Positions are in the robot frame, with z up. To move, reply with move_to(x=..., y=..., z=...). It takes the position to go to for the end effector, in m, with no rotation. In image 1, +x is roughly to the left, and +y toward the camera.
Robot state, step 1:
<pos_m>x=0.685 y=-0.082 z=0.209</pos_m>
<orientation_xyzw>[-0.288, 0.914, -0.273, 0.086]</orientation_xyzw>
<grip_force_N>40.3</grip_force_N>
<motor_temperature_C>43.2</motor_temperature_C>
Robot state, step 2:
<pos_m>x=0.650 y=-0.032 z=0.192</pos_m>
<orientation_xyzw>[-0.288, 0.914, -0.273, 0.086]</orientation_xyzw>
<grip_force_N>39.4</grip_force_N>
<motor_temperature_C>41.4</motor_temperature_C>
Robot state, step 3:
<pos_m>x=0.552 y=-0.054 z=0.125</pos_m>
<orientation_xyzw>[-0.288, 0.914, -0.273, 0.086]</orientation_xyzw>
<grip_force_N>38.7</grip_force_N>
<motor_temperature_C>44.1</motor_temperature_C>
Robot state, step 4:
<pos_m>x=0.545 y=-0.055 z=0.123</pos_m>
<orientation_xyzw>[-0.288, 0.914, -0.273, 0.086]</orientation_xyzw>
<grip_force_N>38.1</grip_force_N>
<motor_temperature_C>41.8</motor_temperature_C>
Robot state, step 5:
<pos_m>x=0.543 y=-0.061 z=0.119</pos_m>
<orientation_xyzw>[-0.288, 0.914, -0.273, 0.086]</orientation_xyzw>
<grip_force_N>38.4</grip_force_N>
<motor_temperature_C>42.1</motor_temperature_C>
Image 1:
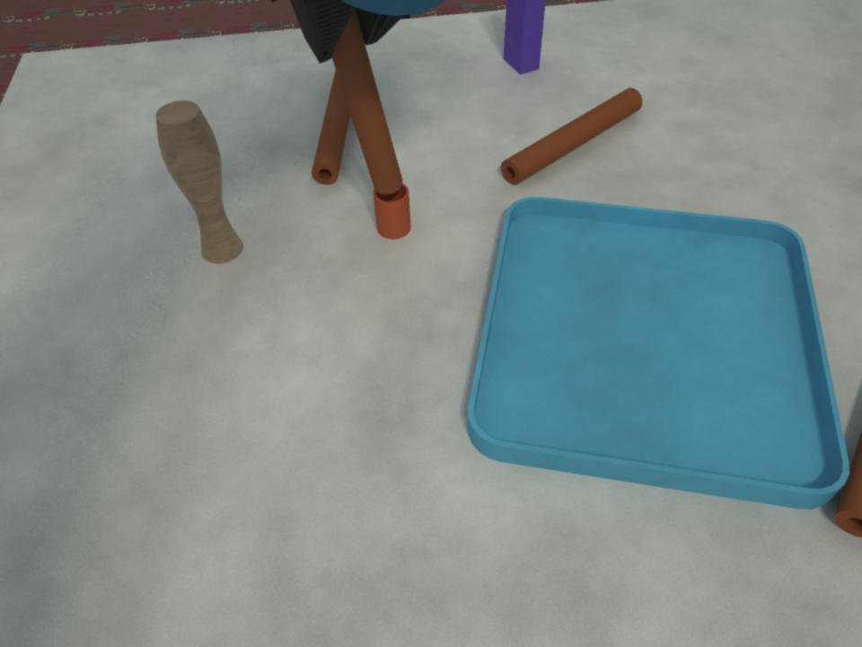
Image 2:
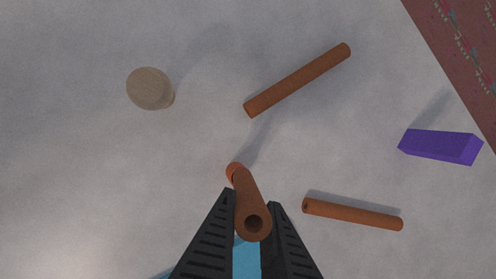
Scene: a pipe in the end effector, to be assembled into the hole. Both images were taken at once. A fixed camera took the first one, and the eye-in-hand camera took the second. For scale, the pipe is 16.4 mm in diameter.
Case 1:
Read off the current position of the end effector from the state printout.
x=0.543 y=-0.061 z=0.119
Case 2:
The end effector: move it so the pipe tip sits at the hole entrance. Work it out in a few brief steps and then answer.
Now at x=0.543 y=-0.061 z=0.119
Move by x=-0.001 y=0.002 z=-0.004
x: 0.543 - 0.001 = 0.542
y: -0.061 + 0.002 = -0.059
z: 0.119 - 0.004 = 0.115
Final answer: move_to(x=0.542, y=-0.059, z=0.115)
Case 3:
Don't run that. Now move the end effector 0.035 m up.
move_to(x=0.543, y=-0.061, z=0.154)
